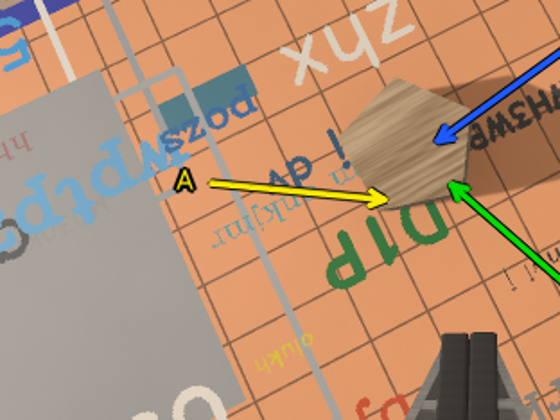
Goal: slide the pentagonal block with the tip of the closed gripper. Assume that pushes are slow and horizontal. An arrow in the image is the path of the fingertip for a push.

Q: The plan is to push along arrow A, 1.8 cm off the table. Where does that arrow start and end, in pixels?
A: From (211, 183) to (384, 199)

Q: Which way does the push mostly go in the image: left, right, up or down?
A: right

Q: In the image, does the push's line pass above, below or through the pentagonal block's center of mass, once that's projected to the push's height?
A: Below it

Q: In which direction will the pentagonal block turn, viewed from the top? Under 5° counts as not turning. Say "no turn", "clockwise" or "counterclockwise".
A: counterclockwise
